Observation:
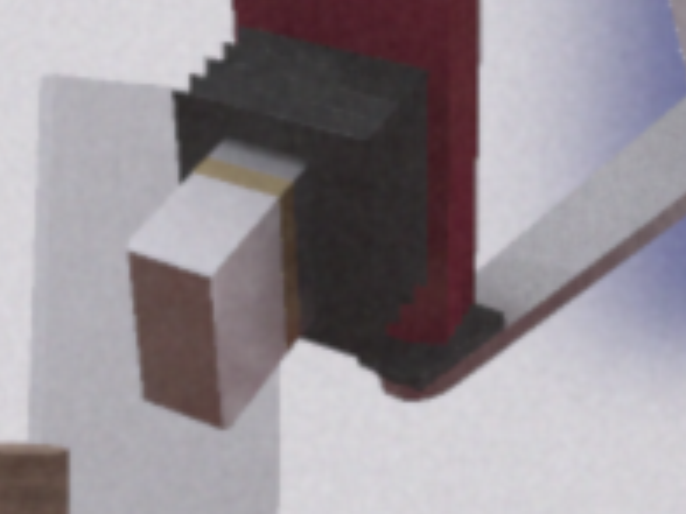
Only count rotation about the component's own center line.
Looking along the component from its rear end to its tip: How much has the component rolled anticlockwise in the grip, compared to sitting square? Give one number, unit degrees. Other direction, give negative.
+16
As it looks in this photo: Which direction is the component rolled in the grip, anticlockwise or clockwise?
Clockwise
